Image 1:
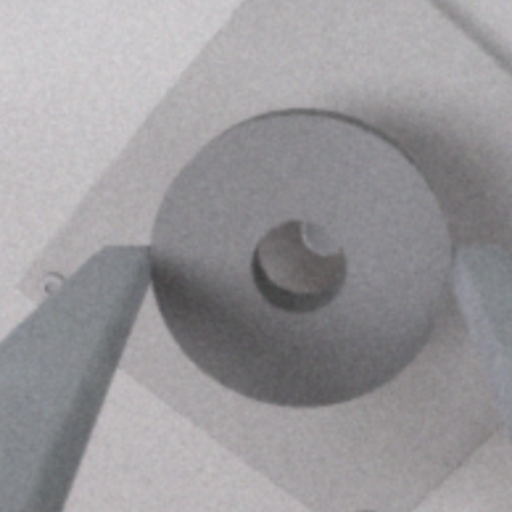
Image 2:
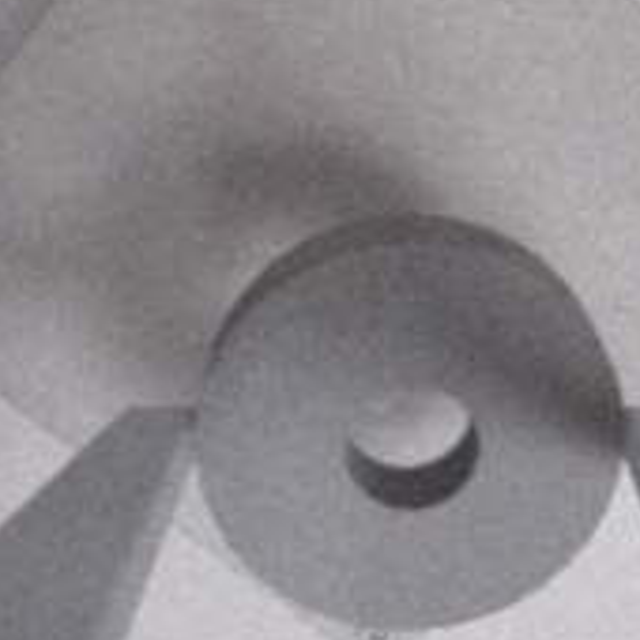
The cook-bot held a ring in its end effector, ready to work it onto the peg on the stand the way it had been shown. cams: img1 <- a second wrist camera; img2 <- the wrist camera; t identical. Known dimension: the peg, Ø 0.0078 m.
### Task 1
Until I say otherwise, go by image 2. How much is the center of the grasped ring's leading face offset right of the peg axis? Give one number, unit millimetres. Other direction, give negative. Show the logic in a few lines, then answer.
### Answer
Leading end at (406, 409), peg at (372, 379)
Gap along the axis ≈ 8.8 mm
Pushed straight on, it lands at (405, 379)
Its miss has a component of 33.1 px right
Scale that way ≈ 9.43 px/mm
Offset = 33.1 / 9.43 = 3.5 mm
Answer: 3.5
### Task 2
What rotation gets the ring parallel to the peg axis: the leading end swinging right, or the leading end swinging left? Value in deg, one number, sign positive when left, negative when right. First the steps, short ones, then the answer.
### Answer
Leading end at (406, 409)
10 mm back along its center line: (412, 453)
If it were straight, that would be at (408, 447)
The difference has a component of 4.4 px right
At about 10.7 px/mm, that's 4.4 / 10.7 = 0.4 mm
Its rear end leans asin(0.4 / 10) = 2° that way, so its leading end points left
Answer: -2
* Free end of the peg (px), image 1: (327, 232)
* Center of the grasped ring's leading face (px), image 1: (303, 250)
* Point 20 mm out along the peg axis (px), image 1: (328, 276)
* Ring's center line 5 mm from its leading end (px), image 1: (301, 259)
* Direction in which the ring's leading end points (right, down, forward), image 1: [0.06, -0.27, 0.96]
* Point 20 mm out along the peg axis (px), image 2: (370, 452)
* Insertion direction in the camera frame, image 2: [-0.02, -0.39, 0.92]
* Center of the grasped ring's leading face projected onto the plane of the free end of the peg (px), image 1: (304, 232)
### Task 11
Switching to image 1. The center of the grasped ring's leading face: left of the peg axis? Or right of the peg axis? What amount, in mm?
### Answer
3.5 mm left
